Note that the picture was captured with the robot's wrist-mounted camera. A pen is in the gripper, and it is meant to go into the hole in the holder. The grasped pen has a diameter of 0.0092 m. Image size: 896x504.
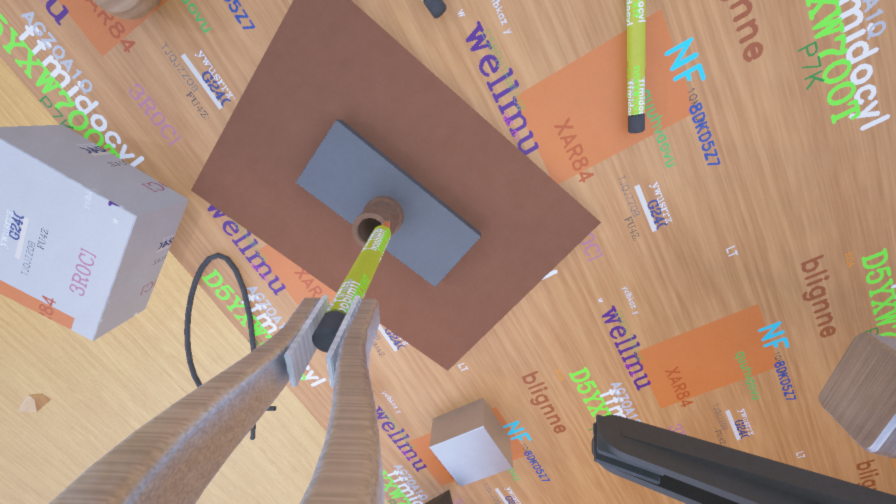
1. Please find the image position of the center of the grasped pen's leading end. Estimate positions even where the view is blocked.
(389, 220)

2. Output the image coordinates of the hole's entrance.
(370, 231)

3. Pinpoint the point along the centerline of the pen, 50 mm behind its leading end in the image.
(369, 257)

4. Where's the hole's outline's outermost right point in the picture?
(384, 231)

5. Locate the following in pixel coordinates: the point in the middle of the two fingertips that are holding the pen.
(343, 308)

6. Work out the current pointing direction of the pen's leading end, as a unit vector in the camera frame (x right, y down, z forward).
[0.03, -0.41, 0.91]

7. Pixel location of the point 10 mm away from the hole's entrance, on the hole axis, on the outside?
(366, 237)

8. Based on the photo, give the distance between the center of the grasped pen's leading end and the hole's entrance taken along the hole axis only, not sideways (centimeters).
0.0 cm

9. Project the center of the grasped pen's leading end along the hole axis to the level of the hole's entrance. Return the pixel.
(389, 220)

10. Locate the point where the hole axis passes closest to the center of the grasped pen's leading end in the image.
(370, 231)

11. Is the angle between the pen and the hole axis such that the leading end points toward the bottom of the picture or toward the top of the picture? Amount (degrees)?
Up, 3.1°

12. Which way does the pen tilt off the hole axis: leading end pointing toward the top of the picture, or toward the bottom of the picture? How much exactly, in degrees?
Up, 3.1°

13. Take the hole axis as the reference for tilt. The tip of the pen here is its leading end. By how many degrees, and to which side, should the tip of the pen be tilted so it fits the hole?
1.8° to the right

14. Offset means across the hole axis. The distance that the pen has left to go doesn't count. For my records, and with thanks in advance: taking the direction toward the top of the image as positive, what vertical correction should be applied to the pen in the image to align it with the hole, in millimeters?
-7 mm

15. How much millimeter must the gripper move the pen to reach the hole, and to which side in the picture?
11 mm to the left

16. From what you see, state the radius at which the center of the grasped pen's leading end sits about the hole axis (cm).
1.3 cm
